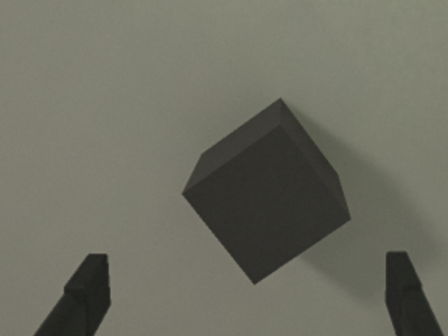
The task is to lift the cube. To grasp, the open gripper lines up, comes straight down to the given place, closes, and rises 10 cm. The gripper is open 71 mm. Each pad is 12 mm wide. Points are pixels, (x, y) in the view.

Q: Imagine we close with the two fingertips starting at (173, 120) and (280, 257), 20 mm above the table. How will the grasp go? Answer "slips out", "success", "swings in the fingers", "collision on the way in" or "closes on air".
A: success
